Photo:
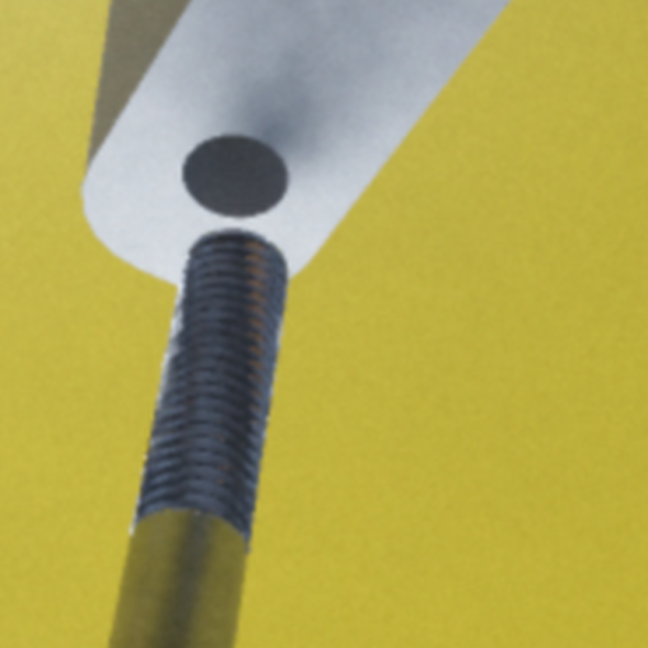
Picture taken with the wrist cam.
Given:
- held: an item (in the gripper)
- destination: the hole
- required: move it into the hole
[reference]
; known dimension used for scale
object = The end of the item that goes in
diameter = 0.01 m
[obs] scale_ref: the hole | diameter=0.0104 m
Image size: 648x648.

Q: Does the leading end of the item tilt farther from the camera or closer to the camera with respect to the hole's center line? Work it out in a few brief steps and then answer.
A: If it were straight, the item would be seen about 43° from end-on
It's seen about 40° from end-on
Its rear end leans 43 - 40 = 3° closer to the camera, so its leading end points farther from the camera
=> Farther
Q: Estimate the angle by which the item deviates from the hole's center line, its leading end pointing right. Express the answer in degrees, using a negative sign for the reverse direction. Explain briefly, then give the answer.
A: Leading end at (237, 267)
30 mm back along its center line: (197, 500)
If it were straight, that would be at (218, 516)
The difference has a component of 22.8 px left
At about 12.05 px/mm, that's 22.8 / 12.05 = 1.9 mm
Its rear end leans asin(1.9 / 30) = 4° that way, so its leading end points right
=> 4
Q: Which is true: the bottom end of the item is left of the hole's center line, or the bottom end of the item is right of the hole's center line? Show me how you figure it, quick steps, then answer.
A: Leading end at (237, 267), hole at (235, 177)
Gap along the axis ≈ 12.5 mm
Pushed straight in, it lands at (244, 177)
Its miss has a component of 8.7 px right
Scale that way ≈ 10.37 px/mm
Offset = 8.7 / 10.37 = 0.8 mm
=> Right
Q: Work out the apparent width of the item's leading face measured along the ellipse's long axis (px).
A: 103
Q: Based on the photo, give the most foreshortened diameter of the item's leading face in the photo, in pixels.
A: 79
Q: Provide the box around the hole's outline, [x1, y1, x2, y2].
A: [181, 135, 288, 218]
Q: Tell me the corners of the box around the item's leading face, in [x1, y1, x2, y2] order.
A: [186, 226, 288, 306]
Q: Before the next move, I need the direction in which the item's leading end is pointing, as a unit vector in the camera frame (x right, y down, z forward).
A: [0.05, -0.77, 0.63]
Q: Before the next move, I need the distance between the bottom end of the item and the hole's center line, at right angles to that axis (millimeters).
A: 0.9
